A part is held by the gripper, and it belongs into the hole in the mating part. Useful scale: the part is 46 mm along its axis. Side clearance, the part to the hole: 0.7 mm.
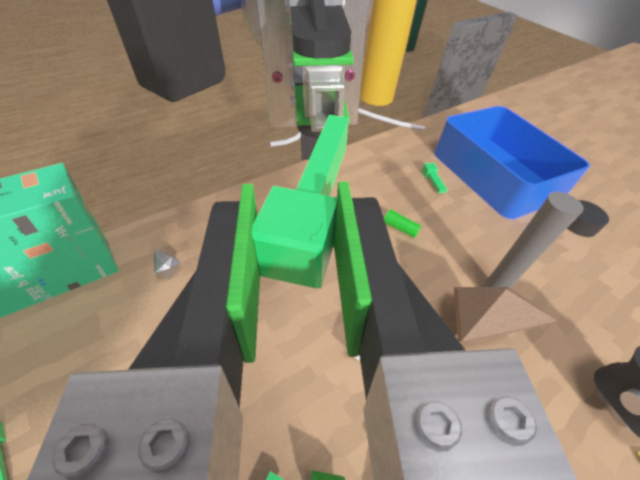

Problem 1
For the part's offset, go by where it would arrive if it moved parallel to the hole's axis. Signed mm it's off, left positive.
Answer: -1.7 mm

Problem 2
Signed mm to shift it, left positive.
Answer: 1.7 mm

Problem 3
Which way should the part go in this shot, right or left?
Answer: It should go left.

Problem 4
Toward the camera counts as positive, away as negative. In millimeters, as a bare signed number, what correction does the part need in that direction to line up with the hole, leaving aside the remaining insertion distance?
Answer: 0.9

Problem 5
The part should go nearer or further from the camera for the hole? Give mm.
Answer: Nearer, 0.9 mm.

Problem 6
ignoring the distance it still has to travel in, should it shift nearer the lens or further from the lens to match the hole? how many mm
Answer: nearer the lens, 0.9 mm

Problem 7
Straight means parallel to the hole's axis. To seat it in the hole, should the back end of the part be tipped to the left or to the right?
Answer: right
